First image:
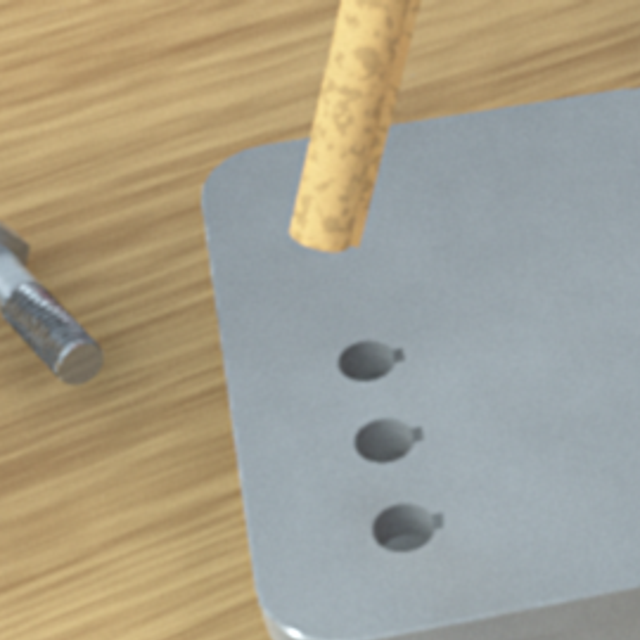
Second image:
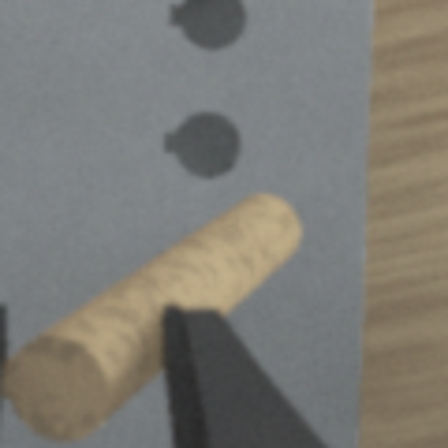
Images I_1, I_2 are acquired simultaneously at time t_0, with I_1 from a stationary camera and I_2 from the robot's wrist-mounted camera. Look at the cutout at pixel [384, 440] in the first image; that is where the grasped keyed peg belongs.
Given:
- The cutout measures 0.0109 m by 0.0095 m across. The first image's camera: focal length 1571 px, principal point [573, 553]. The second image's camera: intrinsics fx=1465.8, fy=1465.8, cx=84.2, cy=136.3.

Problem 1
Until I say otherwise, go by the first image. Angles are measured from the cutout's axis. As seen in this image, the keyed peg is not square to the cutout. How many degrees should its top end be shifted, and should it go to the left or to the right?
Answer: 22 degrees, to the left

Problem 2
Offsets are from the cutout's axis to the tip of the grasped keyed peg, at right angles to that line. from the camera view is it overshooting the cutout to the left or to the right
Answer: to the left

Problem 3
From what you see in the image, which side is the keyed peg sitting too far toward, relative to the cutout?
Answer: The left

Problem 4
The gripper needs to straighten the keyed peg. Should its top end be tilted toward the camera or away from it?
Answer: toward

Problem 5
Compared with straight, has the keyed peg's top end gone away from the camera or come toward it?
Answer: Away

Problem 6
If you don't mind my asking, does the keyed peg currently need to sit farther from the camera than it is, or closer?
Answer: closer

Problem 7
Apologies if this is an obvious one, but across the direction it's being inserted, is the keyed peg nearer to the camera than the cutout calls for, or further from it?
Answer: further

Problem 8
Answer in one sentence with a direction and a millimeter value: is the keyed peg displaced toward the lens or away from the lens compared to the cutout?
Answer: It is displaced 13 mm away from the lens.
